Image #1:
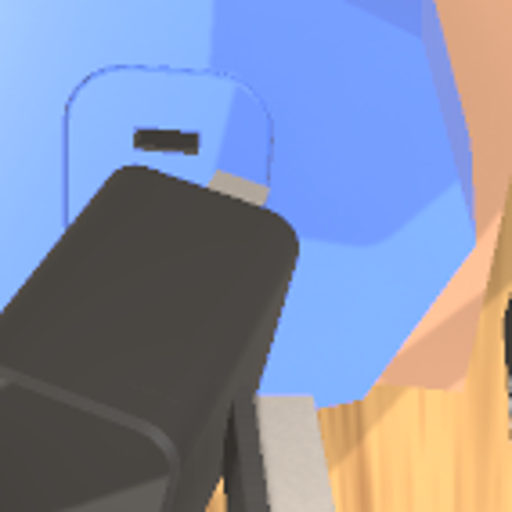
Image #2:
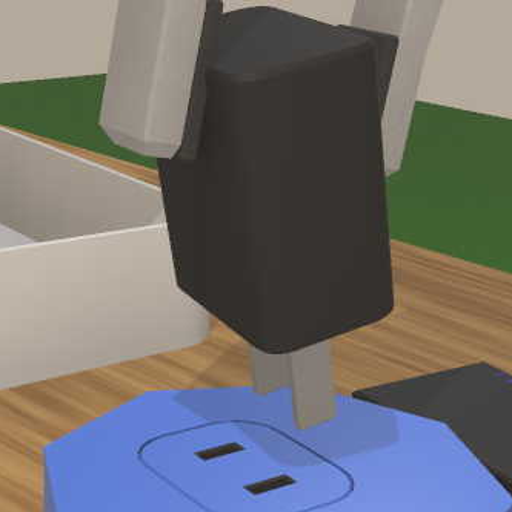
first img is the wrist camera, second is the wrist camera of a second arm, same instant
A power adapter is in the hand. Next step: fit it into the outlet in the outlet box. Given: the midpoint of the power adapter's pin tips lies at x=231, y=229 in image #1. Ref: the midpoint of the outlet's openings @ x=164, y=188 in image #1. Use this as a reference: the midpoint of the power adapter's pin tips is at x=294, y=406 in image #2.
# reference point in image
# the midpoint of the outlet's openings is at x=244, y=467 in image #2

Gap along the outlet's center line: 8 mm
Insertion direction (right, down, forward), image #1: [0.17, -0.66, 0.73]
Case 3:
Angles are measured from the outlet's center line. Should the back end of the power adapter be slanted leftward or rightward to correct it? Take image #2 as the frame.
It should be slanted rightward.
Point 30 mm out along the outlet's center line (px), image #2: x=255, y=274
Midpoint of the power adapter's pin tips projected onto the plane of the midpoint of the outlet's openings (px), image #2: x=291, y=453
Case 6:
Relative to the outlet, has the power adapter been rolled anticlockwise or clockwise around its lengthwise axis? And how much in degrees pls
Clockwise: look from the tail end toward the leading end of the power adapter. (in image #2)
9 degrees clockwise
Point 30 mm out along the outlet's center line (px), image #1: x=126, y=329
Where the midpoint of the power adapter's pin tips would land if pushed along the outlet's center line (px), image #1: x=237, y=194
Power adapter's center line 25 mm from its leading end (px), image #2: x=276, y=254
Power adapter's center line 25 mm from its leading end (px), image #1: x=158, y=345
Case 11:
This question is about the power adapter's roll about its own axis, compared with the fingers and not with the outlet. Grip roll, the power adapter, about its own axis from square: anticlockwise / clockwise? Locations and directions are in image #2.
Clockwise
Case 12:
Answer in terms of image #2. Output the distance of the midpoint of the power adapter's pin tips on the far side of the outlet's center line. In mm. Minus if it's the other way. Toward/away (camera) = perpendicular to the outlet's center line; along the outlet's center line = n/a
6
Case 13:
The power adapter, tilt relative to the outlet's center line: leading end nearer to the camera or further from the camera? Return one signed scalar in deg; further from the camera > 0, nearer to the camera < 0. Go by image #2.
7
